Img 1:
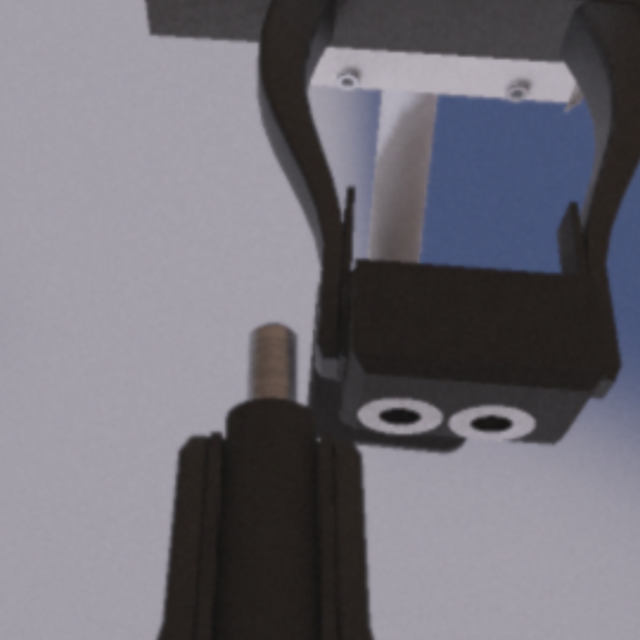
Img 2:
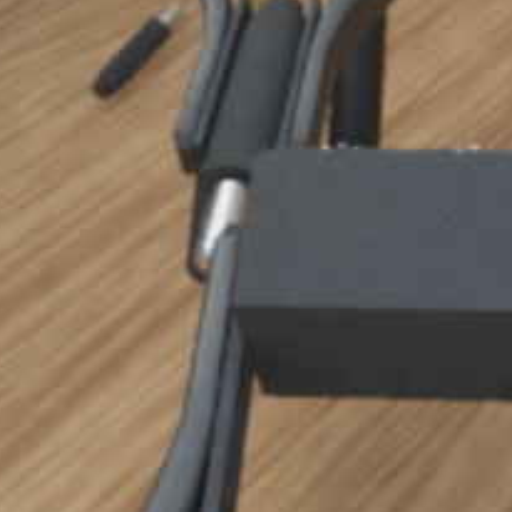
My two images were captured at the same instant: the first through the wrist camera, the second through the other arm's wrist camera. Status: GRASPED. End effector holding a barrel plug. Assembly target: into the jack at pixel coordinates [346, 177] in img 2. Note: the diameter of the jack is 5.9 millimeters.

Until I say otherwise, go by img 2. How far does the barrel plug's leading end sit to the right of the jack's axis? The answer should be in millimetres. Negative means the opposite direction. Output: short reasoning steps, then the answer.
Tip at (215, 266), jack at (346, 177)
Gap along the axis ≈ 2.6 mm
Pushed straight in, it lands at (211, 287)
Its miss has a component of 118.2 px to the left
Scale that way ≈ 9.41 px/mm
Offset = 118.2 / 9.41 = 12.6 mm
Answer: -12.6
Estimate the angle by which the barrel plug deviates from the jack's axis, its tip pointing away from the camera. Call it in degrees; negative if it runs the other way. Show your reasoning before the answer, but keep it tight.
Tip at (215, 266)
30 mm back along its center line: (265, 75)
If it were straight, that would be at (250, 63)
The difference has a component of 9.3 px further from the camera
At about 4.16 px/mm, that's 9.3 / 4.16 = 2.2 mm
Its tail end leans asin(2.2 / 30) = 4° that way, so its tip points nearer to the camera
Answer: -4
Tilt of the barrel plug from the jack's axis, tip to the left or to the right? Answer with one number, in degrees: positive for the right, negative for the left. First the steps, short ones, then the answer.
Tip at (215, 266)
30 mm back along its center line: (265, 75)
If it were straight, that would be at (250, 63)
The difference has a component of 16.8 px to the right
At about 7.19 px/mm, that's 16.8 / 7.19 = 2.3 mm
Its tail end leans asin(2.3 / 30) = 4° that way, so its tip points to the left
Answer: -4
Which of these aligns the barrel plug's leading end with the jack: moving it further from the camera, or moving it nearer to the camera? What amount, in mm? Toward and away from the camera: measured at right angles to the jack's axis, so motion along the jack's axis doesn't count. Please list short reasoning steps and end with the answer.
Tip at (215, 266), jack at (346, 177)
Gap along the axis ≈ 2.6 mm
Pushed straight in, it lands at (211, 287)
Its miss has a component of 122.0 px further from the camera
Scale that way ≈ 4.29 px/mm
Offset = 122.0 / 4.29 = 28.4 mm
Answer: nearer, 28.4 mm
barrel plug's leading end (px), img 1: (273, 331)
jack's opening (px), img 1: (400, 416)
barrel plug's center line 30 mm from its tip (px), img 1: (266, 608)
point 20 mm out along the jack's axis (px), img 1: (399, 568)
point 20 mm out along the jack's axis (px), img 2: (359, 17)
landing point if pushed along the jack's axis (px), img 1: (275, 311)
